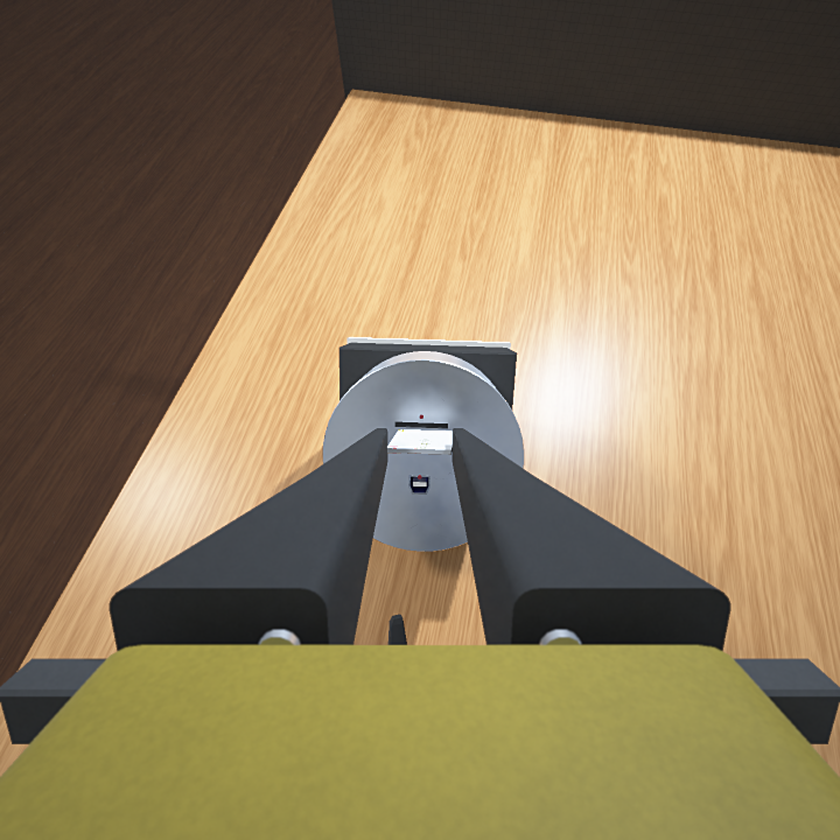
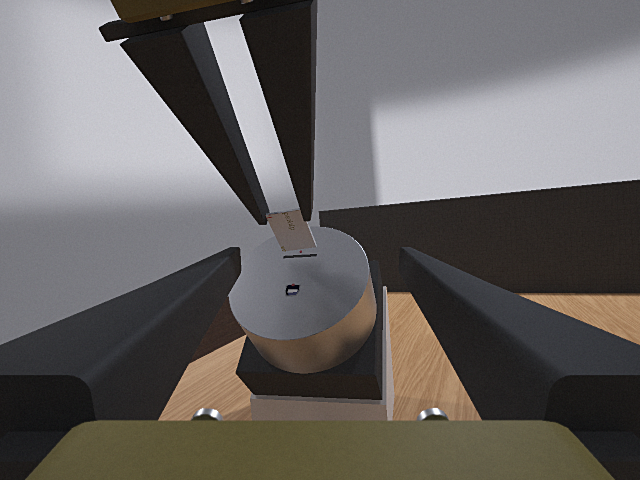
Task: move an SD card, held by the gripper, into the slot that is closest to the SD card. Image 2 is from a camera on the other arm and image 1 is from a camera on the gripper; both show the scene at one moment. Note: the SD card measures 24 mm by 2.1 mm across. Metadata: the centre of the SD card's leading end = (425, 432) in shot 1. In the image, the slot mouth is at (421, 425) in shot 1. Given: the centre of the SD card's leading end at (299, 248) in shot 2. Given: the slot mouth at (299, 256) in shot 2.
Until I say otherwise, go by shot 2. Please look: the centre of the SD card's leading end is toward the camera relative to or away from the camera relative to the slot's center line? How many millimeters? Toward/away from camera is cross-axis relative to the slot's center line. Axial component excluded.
Toward, 1.9 mm
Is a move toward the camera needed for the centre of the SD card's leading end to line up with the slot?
No
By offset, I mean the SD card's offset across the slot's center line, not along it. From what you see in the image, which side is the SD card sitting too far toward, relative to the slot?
The right
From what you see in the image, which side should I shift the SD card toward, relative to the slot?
The left
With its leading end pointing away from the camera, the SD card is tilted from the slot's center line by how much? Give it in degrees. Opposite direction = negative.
-4
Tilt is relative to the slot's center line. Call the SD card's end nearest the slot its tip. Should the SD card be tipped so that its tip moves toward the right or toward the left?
Its tip should move toward the left.
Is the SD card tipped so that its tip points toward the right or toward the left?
Its tip points toward the right.
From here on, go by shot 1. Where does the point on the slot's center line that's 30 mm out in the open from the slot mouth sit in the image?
(419, 444)
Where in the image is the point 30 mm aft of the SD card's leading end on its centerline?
(419, 449)
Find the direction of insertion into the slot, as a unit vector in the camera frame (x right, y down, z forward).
[0.03, -0.24, 0.97]
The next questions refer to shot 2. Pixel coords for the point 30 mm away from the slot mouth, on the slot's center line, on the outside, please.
(287, 224)
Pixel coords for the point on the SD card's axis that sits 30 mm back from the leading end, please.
(284, 213)
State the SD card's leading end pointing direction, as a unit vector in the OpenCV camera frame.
[0.28, 0.73, 0.63]
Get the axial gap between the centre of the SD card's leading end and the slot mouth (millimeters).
8.5 mm
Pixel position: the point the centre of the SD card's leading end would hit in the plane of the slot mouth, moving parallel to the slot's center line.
(302, 257)
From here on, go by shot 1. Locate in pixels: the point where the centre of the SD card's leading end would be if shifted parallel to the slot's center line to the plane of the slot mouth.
(426, 427)
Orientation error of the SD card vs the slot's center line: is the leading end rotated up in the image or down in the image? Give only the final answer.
Down
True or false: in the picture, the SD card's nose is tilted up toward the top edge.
False
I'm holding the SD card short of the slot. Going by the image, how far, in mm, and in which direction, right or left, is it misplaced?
2.3 mm, right
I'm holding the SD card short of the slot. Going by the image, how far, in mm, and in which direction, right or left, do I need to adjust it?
2.3 mm, left
